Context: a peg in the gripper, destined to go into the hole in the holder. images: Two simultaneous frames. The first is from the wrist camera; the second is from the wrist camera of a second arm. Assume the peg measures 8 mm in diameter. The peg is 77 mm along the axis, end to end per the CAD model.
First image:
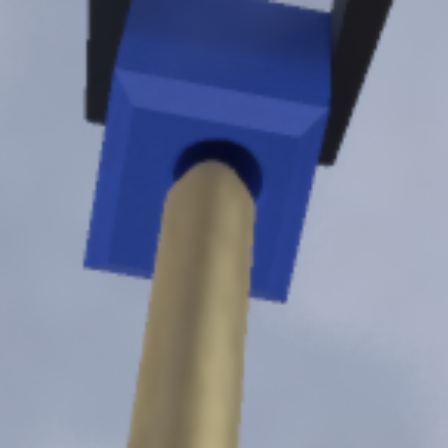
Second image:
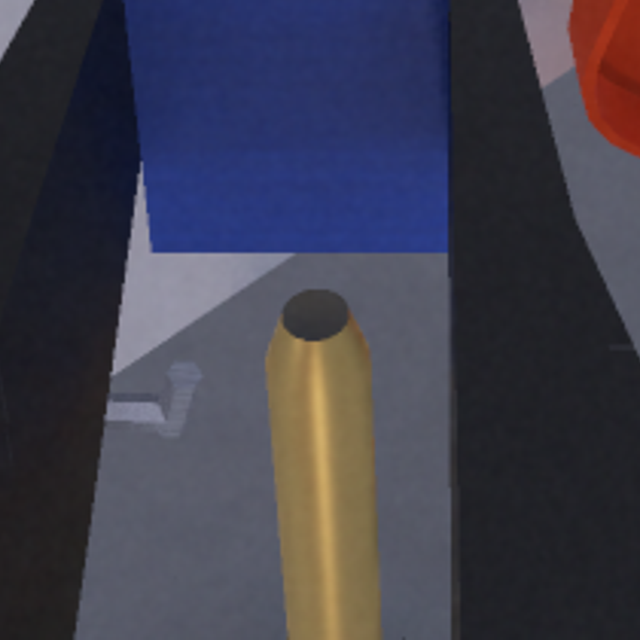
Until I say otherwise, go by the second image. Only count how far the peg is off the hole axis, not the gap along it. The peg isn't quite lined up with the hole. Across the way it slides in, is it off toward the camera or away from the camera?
toward
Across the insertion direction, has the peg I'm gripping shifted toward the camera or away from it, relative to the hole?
It has shifted toward the camera.
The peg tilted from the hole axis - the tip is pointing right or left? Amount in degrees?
0.6 degrees left
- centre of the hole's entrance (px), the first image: (217, 182)
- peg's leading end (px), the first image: (212, 186)
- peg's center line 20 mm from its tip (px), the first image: (199, 296)
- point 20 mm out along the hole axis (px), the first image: (203, 285)
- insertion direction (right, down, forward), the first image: [0.02, -0.53, 0.85]
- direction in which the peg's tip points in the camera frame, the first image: [0.01, -0.53, 0.85]
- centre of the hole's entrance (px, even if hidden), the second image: (322, 188)
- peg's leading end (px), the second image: (315, 314)
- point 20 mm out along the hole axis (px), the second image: (330, 372)
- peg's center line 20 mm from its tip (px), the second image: (326, 488)
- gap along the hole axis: 8.9 mm
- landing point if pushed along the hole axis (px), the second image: (311, 228)
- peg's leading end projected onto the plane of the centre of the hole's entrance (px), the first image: (217, 143)
